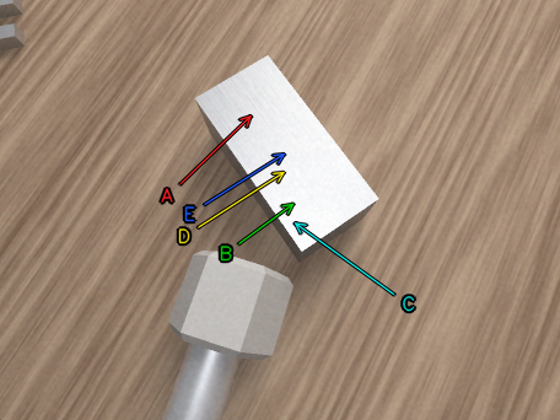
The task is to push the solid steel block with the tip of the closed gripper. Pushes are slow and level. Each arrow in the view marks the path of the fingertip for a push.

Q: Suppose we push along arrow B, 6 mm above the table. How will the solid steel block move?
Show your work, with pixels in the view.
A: The push goes from (238, 243) to (292, 204).
In the view, it goes mostly right.
The center of mass is at (284, 162). Projected to the push's height, it's at (284, 172).
The push's line passes below the center of mass.
Pushing right, below the center of mass, turns it counterclockwise.
Answer: It slides, and turns counterclockwise by about 20° (seen from above).
